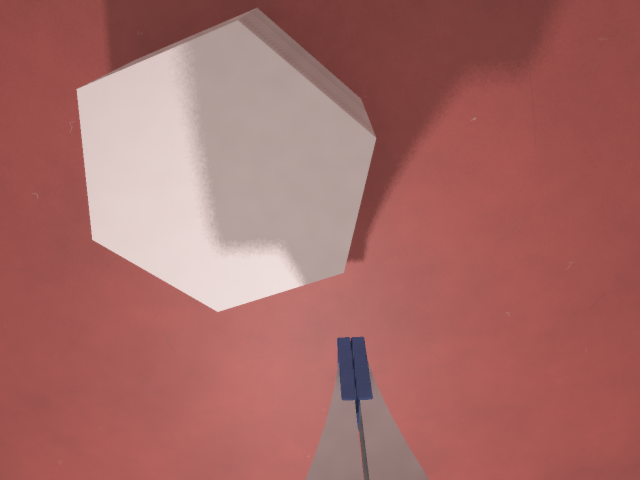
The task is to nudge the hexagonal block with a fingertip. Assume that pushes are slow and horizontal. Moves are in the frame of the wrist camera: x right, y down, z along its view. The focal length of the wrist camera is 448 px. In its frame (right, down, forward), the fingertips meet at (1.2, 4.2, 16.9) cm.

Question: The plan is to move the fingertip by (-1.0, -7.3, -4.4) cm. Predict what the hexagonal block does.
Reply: It slides, and turns counterclockwise by about 45° (seen from above).

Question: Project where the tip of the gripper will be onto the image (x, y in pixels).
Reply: (325, 128)

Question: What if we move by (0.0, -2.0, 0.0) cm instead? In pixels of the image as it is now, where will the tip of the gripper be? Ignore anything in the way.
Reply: (350, 299)
